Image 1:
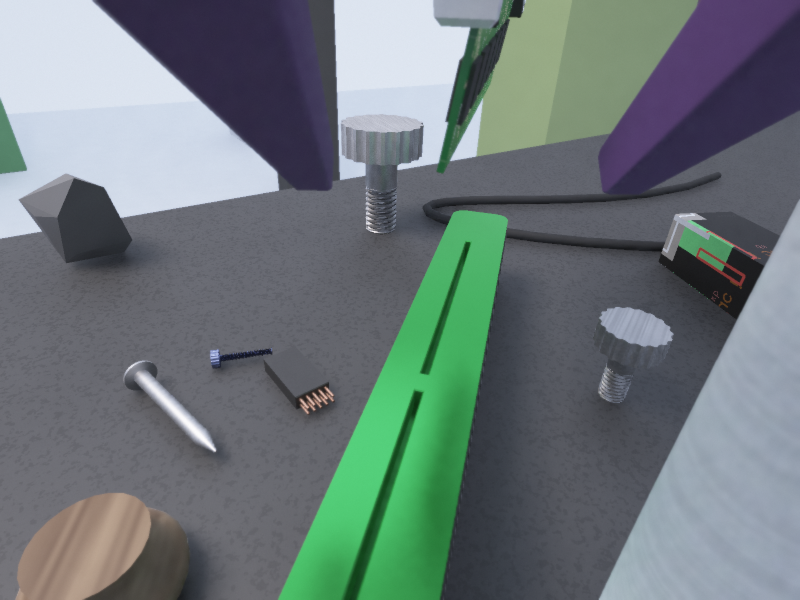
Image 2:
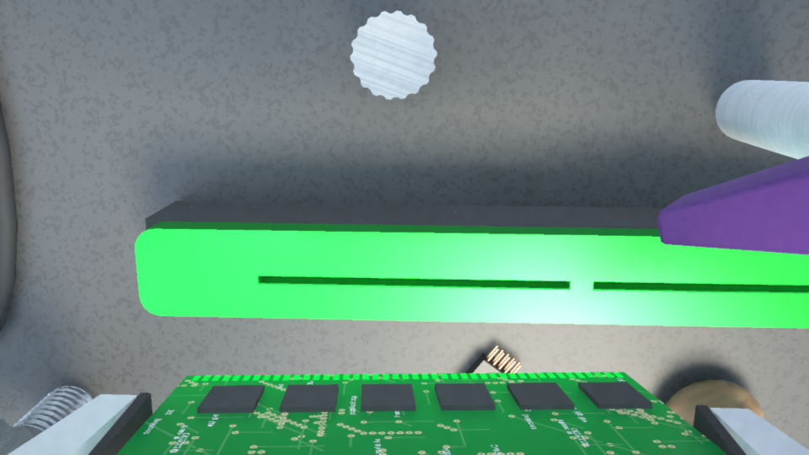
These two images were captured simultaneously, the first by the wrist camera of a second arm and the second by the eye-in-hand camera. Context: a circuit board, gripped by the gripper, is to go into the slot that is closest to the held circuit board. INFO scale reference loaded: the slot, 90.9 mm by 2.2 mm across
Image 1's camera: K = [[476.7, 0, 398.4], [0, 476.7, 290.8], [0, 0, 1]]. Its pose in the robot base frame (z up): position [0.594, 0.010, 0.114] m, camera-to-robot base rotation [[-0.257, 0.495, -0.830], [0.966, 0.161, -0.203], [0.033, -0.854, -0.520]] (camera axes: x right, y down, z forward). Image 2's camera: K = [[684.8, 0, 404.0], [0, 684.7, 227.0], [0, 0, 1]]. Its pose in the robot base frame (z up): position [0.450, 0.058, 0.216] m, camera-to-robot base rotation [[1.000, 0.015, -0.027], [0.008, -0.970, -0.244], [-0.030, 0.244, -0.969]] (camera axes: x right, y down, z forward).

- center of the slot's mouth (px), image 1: [451, 292]
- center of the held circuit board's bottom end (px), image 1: [470, 117]
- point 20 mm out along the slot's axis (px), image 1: [456, 242]
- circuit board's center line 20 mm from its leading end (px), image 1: [489, 42]
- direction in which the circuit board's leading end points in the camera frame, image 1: [-0.17, 0.78, 0.61]
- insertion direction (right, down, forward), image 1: [-0.03, 0.85, 0.52]
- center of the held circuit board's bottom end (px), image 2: [408, 377]
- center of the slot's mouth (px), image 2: [413, 282]
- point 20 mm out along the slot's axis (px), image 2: [411, 307]
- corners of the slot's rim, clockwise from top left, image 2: [264, 276], [563, 281], [563, 288], [264, 283]
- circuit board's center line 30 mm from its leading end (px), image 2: [419, 432]
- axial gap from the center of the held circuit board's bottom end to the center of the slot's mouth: 60.7 mm
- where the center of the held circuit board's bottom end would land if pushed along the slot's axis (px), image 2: [413, 282]
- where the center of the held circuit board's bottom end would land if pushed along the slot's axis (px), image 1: [451, 293]
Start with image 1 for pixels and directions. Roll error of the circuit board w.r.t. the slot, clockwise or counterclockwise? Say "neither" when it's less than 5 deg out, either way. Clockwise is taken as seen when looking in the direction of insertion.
neither
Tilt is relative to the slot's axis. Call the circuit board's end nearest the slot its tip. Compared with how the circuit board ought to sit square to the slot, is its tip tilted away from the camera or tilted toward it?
Away from the camera
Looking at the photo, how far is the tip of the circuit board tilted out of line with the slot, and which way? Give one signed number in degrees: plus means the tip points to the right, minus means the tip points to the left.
-8.8°
